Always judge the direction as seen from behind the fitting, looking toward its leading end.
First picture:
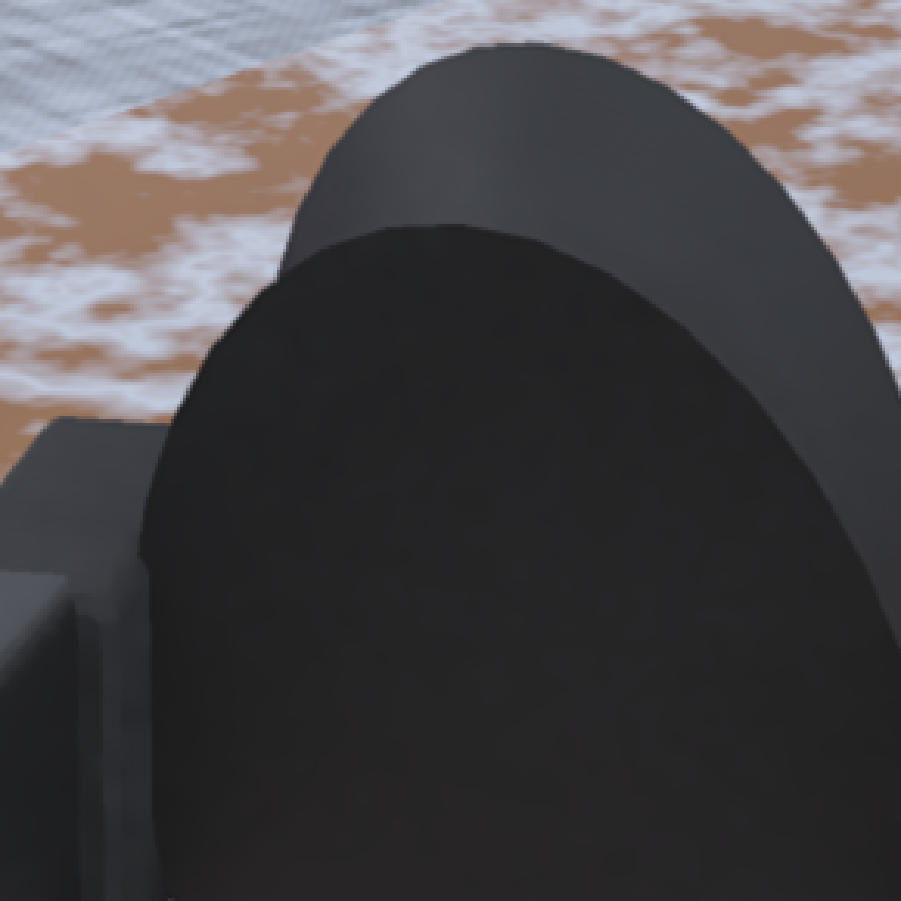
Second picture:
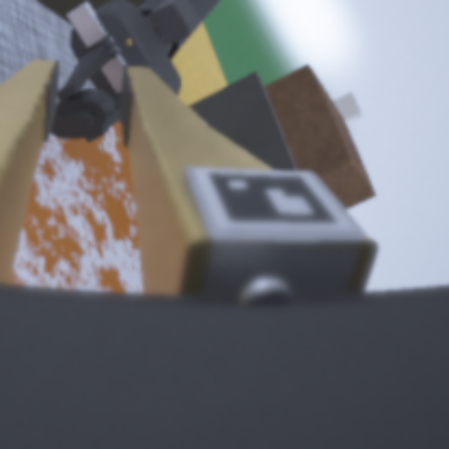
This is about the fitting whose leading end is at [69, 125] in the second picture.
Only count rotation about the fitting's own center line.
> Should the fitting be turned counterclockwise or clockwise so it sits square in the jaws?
clockwise
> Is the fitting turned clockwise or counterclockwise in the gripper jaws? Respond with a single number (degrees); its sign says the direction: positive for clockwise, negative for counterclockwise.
-15
